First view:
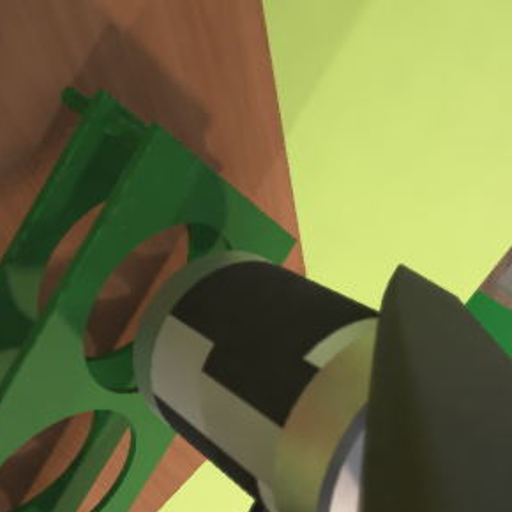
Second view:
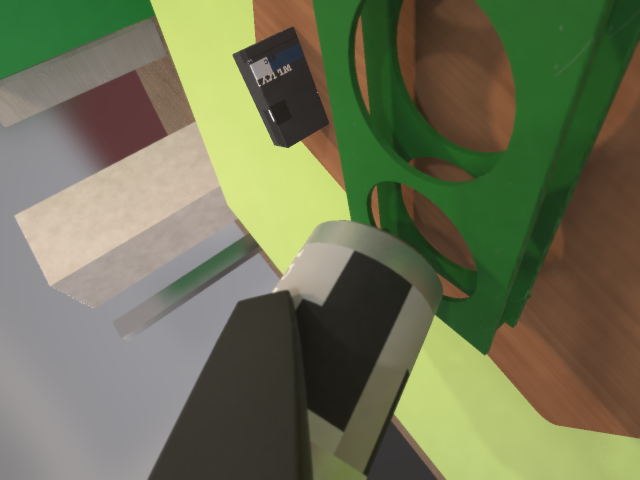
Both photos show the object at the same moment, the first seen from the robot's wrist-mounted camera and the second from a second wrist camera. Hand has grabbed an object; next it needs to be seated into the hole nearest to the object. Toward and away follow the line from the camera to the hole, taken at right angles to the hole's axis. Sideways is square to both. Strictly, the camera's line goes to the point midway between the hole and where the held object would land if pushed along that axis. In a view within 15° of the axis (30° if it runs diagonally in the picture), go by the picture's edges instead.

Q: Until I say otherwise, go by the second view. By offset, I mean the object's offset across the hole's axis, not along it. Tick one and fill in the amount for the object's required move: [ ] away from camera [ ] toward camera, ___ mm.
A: Toward camera, 4 mm
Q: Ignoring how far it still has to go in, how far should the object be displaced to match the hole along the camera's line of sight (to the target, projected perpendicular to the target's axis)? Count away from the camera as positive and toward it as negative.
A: -4 mm
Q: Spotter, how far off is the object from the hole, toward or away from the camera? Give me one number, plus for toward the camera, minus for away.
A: -4 mm
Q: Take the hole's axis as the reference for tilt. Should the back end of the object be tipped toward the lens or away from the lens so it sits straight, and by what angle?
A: Away from the lens, 7°
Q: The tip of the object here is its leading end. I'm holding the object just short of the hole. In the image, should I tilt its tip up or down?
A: Down
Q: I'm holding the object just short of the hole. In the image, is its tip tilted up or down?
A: Up
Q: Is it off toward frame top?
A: Yes
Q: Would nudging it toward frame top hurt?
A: Yes
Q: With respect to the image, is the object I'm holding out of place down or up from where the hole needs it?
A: up
